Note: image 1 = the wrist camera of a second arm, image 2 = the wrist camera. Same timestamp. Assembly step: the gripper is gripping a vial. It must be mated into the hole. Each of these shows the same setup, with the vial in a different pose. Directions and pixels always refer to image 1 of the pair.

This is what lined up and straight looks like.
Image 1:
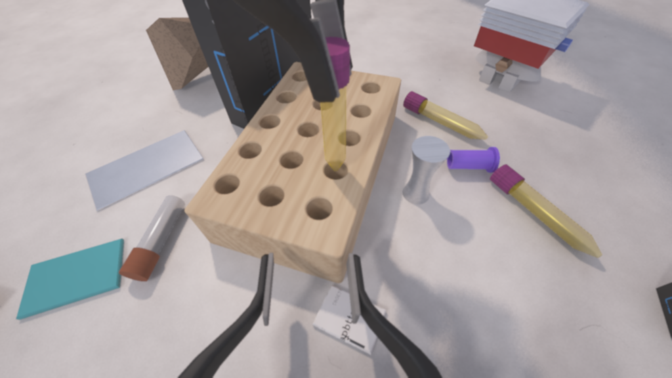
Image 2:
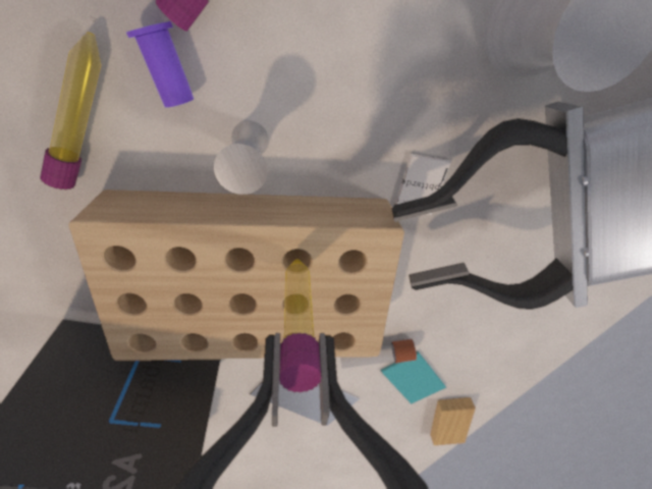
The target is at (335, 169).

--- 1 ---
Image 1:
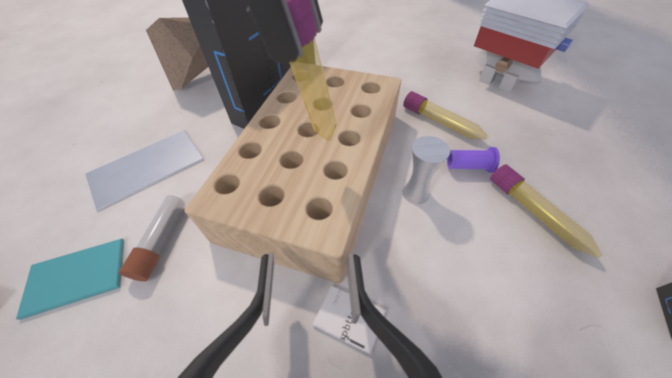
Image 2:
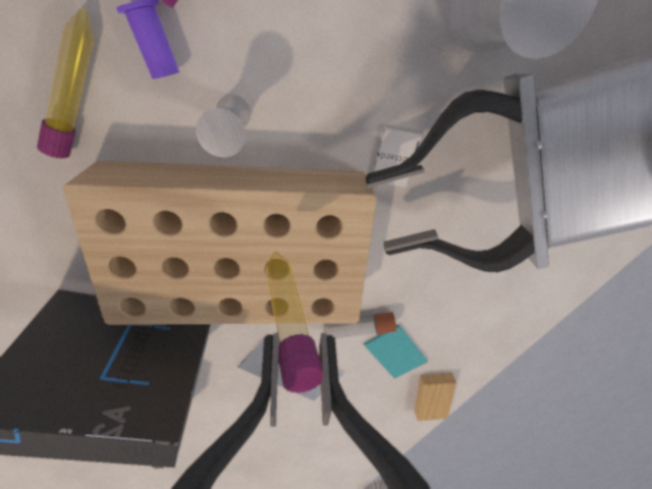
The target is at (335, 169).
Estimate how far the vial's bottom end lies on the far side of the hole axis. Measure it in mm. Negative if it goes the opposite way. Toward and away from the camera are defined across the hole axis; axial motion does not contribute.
1.2
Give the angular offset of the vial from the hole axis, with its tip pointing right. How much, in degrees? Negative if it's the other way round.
9
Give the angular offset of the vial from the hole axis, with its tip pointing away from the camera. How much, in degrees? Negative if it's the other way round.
7
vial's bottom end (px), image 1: (328, 138)

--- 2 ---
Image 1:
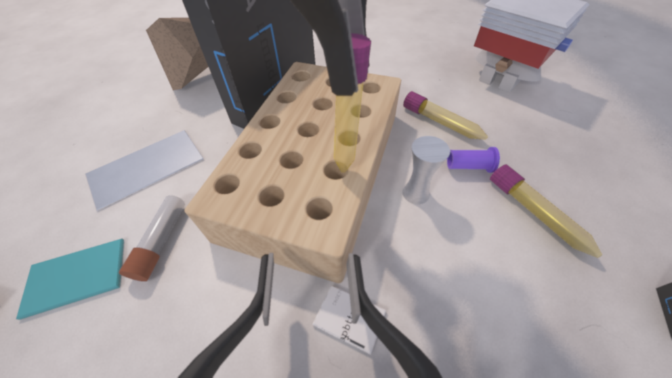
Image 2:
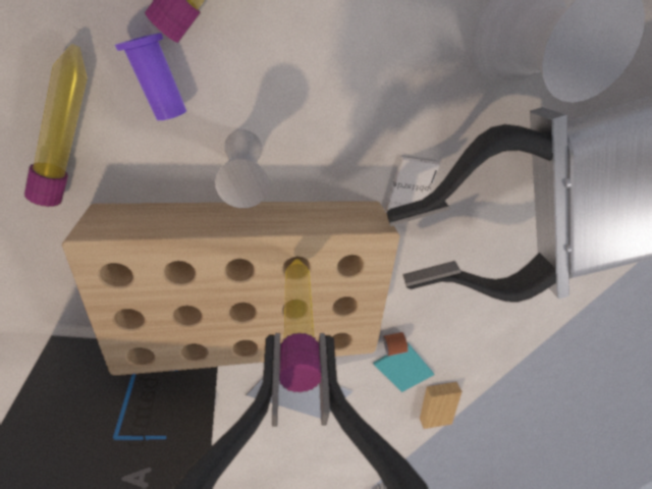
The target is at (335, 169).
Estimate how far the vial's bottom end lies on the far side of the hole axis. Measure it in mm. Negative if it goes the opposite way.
-1.5
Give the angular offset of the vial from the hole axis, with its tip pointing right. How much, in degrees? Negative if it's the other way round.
-3
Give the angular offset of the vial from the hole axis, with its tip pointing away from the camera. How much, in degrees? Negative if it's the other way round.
-4
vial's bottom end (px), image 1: (343, 171)

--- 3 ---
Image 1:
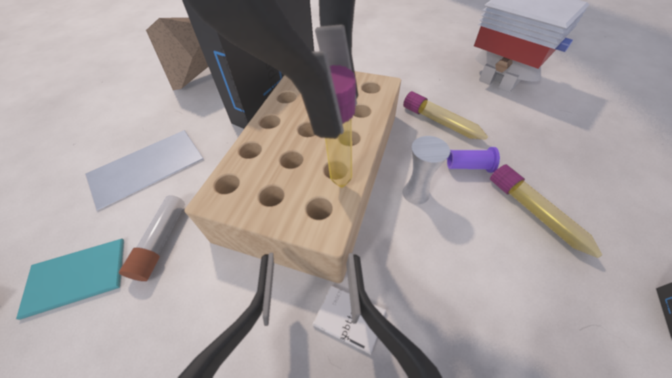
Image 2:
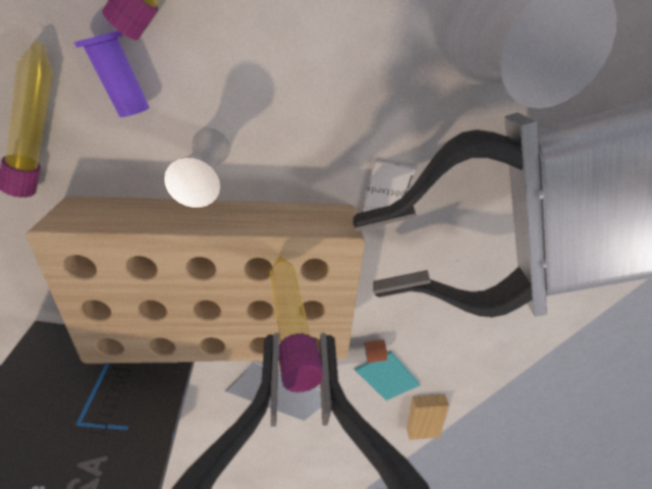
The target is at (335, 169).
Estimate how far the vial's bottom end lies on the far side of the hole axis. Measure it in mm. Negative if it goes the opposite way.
-11.8
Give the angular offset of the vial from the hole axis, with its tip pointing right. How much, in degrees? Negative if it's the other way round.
2
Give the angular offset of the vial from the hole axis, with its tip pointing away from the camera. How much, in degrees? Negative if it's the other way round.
7
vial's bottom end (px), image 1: (341, 185)

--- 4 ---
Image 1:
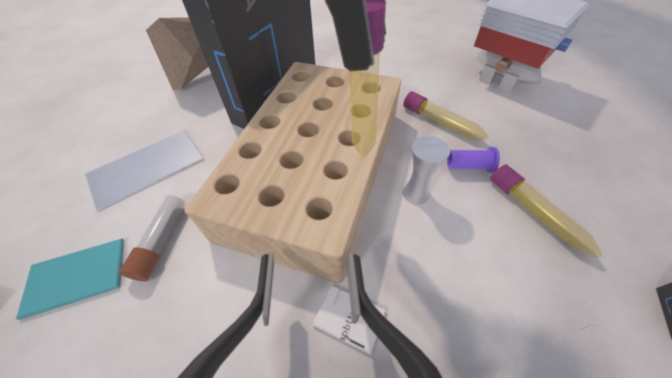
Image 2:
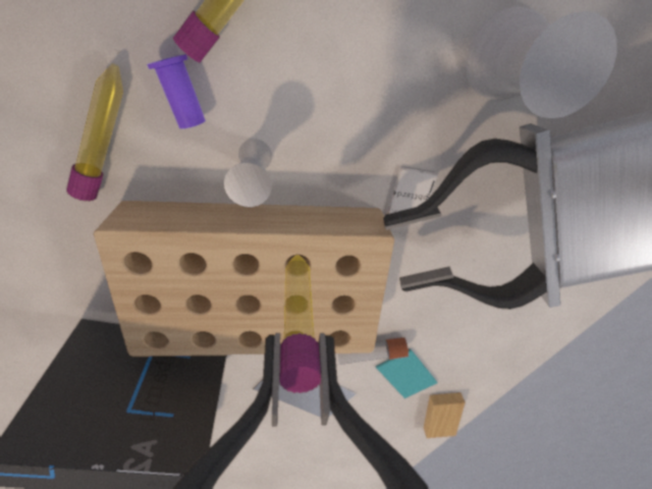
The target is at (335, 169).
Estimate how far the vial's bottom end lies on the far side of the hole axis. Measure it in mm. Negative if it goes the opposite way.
-3.3
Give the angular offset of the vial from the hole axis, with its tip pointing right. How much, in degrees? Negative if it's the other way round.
3
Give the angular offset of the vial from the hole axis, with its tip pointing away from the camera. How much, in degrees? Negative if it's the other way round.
-1
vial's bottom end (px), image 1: (364, 155)

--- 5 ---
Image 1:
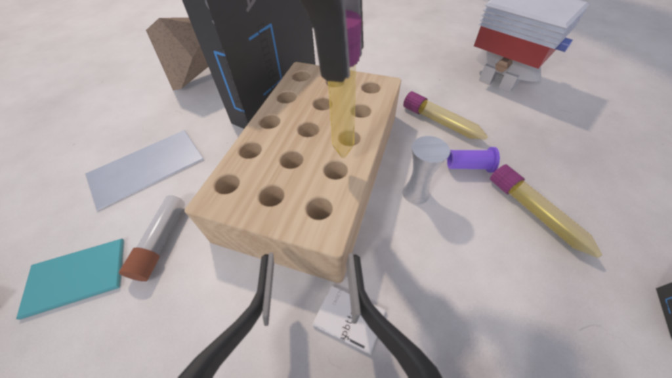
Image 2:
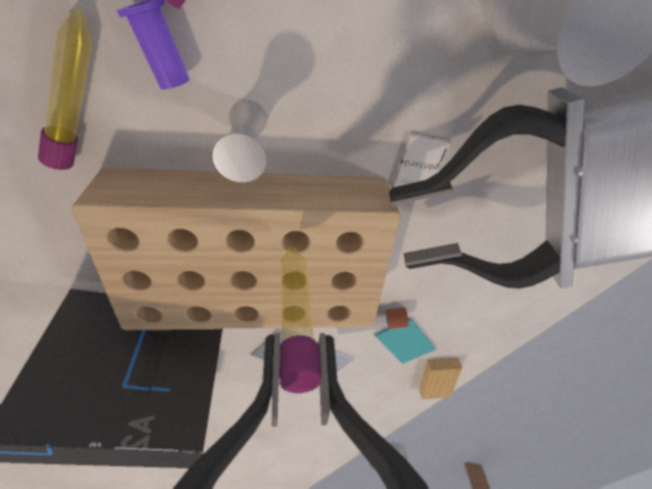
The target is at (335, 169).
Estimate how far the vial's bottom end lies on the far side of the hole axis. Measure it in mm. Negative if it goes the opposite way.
0.7
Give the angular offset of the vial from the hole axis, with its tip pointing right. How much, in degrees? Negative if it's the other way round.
1
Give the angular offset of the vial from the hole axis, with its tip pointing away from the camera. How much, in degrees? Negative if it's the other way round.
2
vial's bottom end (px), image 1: (343, 156)
